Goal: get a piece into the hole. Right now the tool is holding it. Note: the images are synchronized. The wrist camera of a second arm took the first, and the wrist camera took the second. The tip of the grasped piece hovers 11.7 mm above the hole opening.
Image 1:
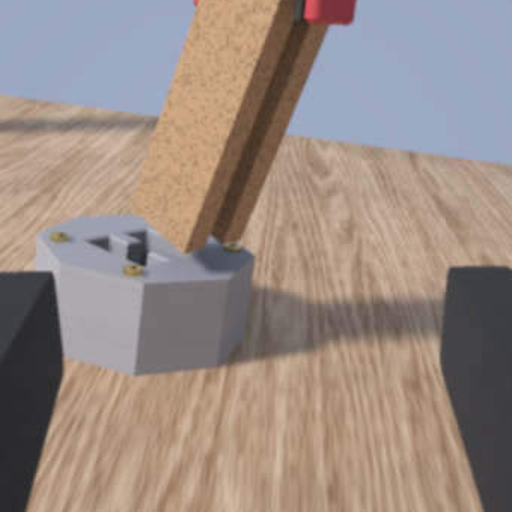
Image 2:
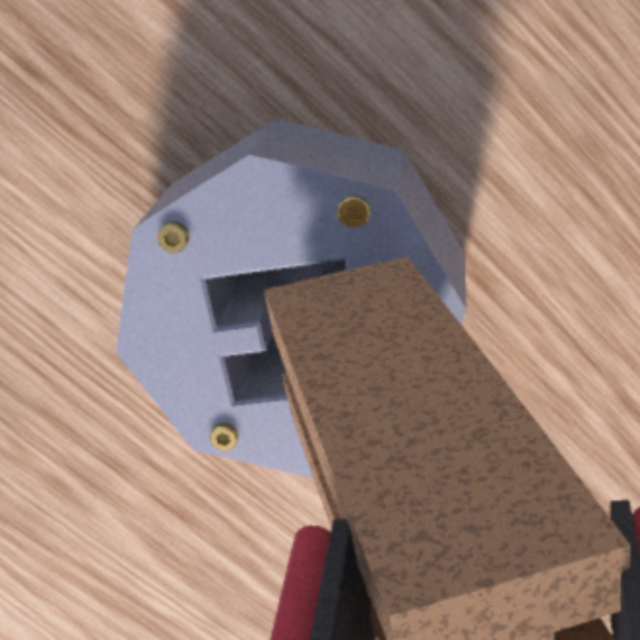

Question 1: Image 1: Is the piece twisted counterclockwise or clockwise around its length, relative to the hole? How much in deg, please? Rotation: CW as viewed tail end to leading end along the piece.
0.0°

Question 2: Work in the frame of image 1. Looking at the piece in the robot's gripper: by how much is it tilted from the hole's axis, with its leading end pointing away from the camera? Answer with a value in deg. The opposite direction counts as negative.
13.3

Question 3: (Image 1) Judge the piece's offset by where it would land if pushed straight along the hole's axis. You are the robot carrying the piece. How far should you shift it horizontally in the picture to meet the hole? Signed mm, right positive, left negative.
-12.7 mm

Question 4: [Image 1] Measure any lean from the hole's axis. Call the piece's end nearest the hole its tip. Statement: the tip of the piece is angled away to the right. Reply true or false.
false

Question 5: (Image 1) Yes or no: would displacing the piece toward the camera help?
No

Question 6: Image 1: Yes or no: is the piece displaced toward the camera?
Yes
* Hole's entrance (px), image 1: (145, 246)
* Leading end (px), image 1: (185, 223)
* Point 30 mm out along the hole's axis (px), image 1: (154, 160)
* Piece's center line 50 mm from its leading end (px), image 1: (236, 88)
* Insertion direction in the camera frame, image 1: [-0.13, 0.95, 0.27]
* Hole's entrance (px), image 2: (286, 334)
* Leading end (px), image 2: (347, 337)
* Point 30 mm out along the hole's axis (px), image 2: (260, 408)
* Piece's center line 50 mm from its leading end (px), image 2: (418, 473)
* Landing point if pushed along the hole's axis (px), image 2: (353, 312)
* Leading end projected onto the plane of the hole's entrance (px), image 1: (182, 257)
